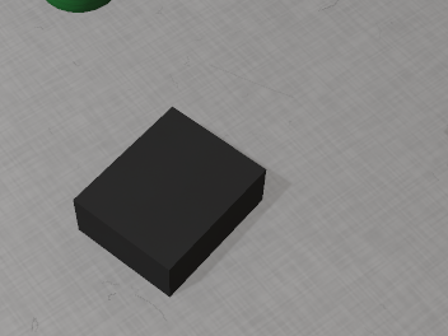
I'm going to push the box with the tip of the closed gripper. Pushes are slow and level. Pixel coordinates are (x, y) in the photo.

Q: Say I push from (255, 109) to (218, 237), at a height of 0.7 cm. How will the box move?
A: It slides, and turns clockwise by about 30° (seen from above).
